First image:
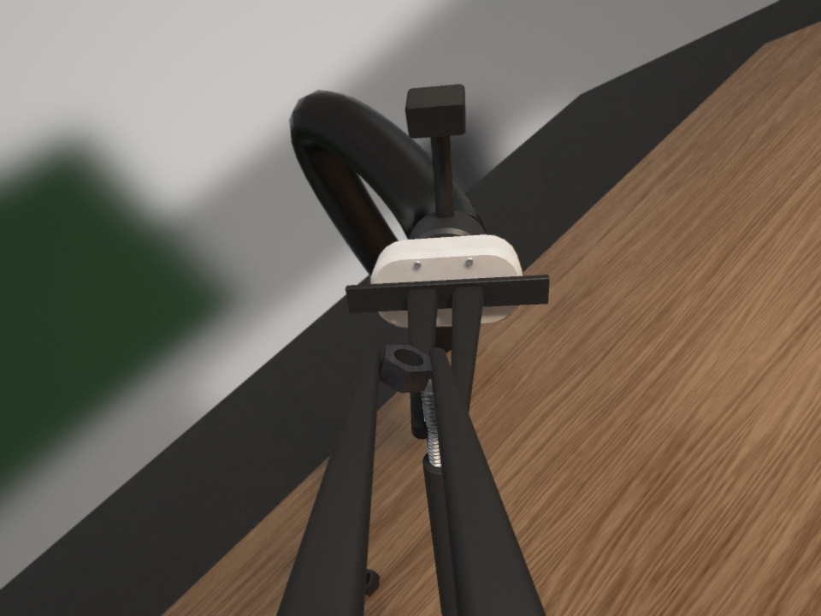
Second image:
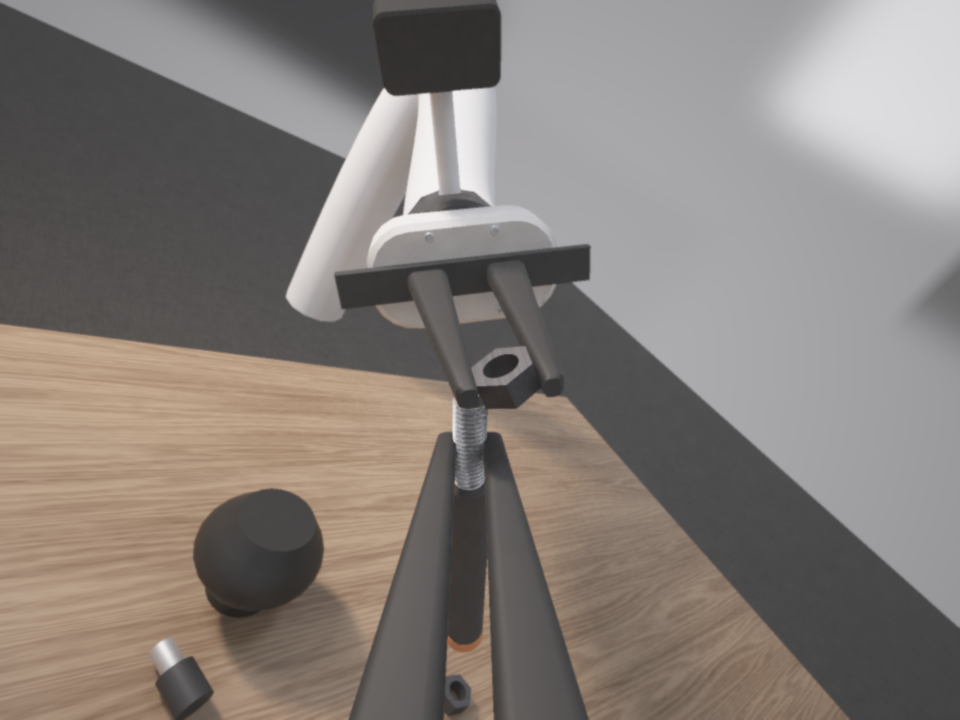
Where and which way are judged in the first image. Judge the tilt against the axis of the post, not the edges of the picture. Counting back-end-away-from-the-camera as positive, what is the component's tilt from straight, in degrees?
-3 degrees
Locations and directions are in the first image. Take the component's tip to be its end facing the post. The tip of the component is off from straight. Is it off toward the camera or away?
away
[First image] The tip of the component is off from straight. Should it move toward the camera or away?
toward
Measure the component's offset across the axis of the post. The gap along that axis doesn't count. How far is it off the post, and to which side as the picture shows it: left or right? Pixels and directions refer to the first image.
13.1 mm to the left
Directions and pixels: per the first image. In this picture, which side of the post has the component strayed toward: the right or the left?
It has strayed toward the left.
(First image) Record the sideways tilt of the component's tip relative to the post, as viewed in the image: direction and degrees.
Left, 23°
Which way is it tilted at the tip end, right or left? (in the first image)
left
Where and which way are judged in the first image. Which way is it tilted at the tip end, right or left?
left
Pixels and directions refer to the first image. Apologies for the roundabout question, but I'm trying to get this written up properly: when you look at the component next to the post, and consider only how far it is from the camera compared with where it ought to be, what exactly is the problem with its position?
It's too far from the camera
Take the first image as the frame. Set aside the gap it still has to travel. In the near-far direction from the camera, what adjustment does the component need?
Move it nearer the camera.
